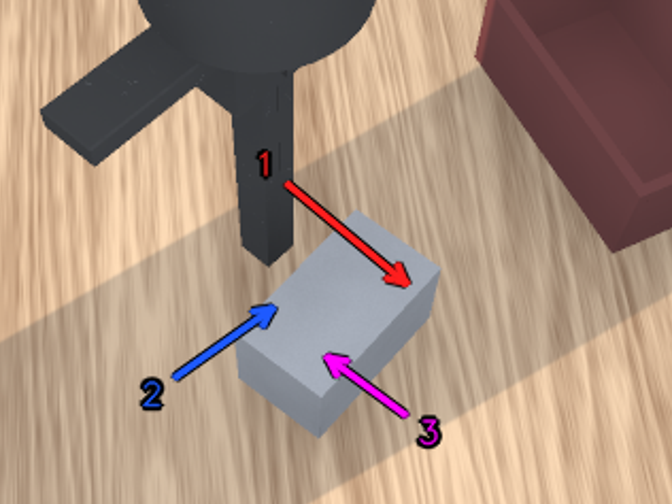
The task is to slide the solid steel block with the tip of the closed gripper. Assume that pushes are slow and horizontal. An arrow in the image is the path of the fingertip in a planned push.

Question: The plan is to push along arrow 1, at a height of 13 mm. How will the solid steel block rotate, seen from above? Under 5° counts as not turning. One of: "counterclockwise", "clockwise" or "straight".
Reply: clockwise
